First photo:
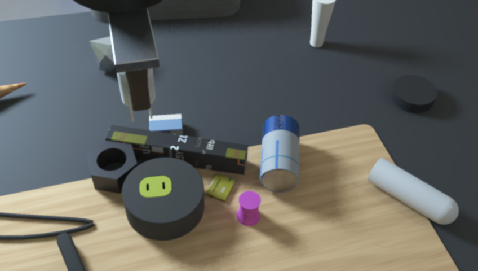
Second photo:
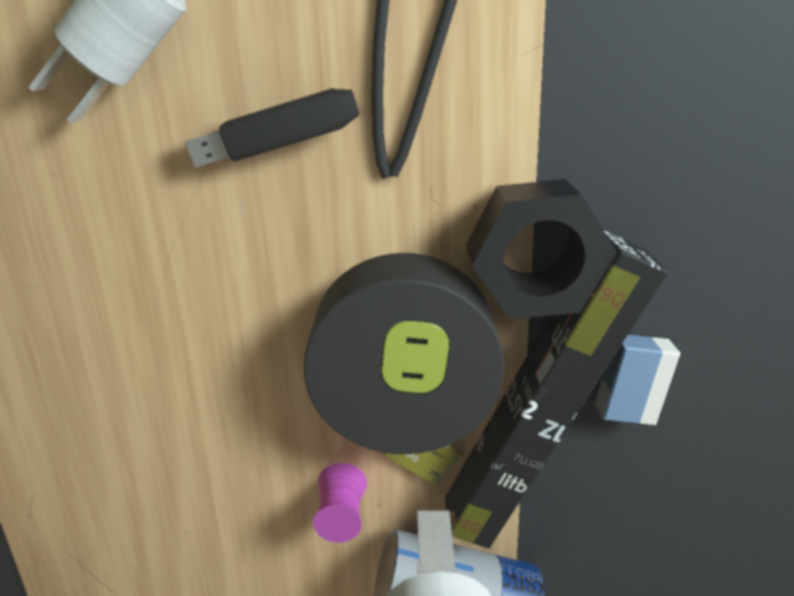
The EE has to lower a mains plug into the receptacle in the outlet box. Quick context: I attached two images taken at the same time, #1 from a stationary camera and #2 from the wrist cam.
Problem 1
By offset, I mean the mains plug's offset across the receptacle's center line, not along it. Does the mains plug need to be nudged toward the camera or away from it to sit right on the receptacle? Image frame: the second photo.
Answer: Away from it
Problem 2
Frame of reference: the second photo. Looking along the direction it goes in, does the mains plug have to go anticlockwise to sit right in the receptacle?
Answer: No
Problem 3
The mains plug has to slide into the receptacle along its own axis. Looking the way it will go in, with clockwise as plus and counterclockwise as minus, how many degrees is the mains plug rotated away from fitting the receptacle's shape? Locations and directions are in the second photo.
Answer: -6°
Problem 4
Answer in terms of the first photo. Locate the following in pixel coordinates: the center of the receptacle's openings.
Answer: (155, 186)
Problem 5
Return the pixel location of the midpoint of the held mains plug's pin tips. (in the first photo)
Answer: (141, 117)
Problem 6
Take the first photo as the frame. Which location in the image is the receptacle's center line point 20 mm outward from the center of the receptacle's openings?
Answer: (153, 171)
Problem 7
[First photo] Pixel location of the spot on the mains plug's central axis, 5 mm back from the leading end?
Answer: (141, 112)
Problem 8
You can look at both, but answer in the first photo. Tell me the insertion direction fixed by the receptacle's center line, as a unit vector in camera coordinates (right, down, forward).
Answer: [-0.03, 0.66, 0.75]
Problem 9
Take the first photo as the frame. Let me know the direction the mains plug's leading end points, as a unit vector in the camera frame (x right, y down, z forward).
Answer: [-0.03, 0.66, 0.75]
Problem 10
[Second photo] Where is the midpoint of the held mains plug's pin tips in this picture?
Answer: (432, 536)
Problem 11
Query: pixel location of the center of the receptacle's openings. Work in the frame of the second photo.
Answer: (414, 358)
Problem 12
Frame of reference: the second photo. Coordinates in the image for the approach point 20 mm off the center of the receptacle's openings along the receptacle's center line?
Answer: (416, 392)
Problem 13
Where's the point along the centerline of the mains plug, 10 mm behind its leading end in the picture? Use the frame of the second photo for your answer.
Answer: (435, 576)
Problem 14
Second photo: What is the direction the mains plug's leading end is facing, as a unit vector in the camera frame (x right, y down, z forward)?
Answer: [0.00, -0.40, 0.92]
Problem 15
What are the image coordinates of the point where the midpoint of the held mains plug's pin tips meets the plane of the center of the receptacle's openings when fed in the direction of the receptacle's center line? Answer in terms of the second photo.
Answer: (419, 351)
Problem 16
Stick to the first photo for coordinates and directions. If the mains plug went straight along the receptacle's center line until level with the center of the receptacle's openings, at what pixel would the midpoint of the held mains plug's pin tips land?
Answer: (152, 185)
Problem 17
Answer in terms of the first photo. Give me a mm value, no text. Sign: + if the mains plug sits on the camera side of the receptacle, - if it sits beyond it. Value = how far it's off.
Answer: -1.5
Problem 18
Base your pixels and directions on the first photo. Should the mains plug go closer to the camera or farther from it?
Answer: Closer
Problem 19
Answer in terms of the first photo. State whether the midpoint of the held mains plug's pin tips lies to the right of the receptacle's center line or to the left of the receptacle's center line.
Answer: Left
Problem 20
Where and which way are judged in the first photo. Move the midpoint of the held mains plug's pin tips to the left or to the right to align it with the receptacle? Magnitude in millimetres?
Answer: Right, 2.8 mm
